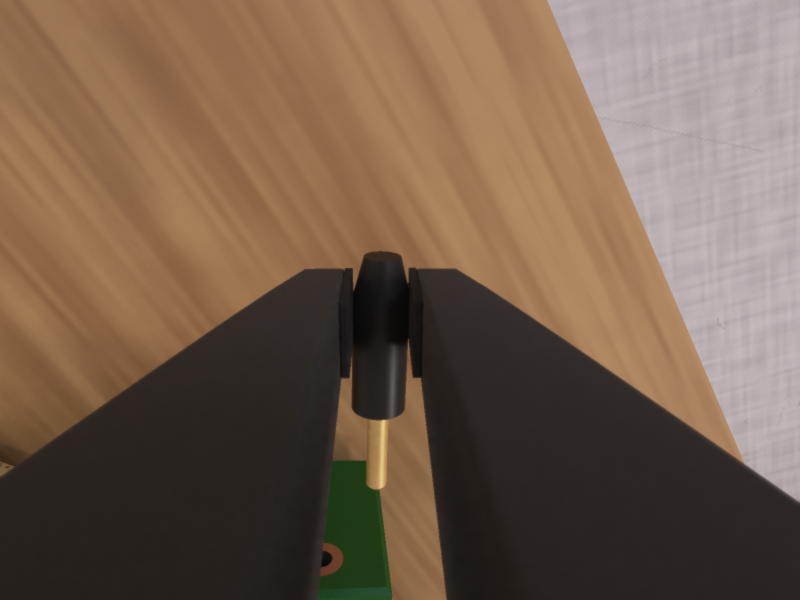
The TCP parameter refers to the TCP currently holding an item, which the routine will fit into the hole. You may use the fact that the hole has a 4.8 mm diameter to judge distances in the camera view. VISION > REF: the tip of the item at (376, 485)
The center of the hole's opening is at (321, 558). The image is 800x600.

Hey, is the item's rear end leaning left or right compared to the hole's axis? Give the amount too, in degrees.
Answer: Left, 1°
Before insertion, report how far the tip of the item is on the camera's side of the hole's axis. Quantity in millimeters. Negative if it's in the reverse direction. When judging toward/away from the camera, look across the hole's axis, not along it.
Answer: 1.9
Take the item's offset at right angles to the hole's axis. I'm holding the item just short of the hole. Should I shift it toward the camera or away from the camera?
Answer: I should shift it away from the camera.
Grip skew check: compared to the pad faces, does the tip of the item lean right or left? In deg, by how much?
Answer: Left, 2°
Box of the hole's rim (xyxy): [310, 550, 332, 567]
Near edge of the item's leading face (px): (376, 489)
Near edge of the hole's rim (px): (320, 567)
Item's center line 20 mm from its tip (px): (378, 396)
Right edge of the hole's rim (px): (332, 559)
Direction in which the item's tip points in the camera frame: [-0.04, 0.94, 0.34]
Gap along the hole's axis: 20.7 mm
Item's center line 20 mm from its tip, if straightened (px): (380, 397)
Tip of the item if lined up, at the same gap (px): (322, 478)
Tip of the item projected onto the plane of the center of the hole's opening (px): (371, 566)
